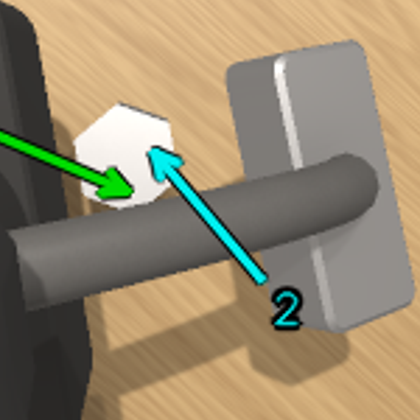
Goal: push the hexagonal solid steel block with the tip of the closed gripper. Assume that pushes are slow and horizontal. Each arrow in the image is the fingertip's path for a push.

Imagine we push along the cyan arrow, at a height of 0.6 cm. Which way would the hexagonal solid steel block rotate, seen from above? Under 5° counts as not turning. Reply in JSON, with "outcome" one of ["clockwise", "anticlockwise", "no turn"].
{"outcome": "anticlockwise"}
